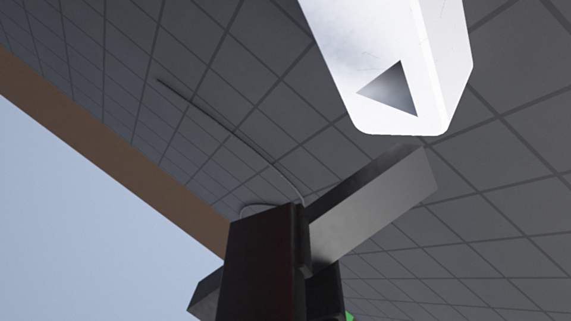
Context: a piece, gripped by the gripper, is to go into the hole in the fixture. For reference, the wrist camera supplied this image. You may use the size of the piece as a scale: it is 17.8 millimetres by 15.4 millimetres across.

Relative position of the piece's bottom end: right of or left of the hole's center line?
right

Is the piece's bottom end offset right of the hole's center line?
yes

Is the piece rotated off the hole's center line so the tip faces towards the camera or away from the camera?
towards

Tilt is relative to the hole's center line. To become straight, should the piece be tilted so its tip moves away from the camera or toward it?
It should be tilted so its tip moves away from the camera.

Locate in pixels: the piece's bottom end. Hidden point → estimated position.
(418, 159)

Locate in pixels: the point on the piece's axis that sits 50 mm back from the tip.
(272, 261)

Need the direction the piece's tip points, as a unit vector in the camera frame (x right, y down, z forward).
[0.82, -0.57, 0.00]

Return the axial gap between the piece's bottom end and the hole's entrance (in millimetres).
19.5 mm

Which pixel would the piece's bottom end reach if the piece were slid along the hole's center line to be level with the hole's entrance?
(439, 113)
